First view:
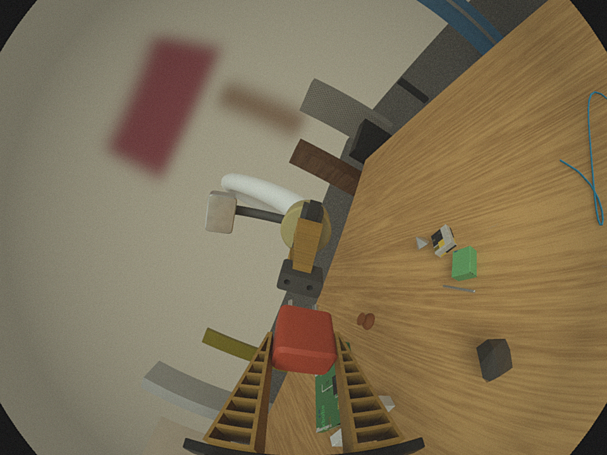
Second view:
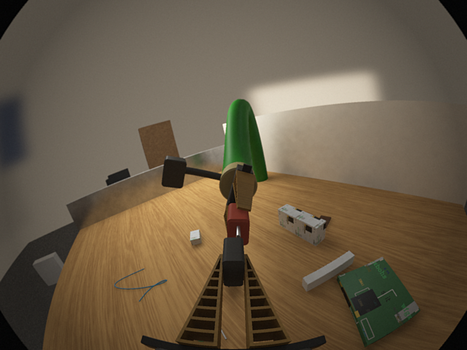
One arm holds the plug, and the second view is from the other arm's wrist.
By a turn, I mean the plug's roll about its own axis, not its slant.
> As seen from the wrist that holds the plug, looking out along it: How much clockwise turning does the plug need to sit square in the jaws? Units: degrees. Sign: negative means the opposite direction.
-15
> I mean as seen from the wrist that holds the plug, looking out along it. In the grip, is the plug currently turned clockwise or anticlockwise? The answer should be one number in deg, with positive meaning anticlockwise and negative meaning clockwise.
-15
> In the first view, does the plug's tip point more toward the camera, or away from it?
Away
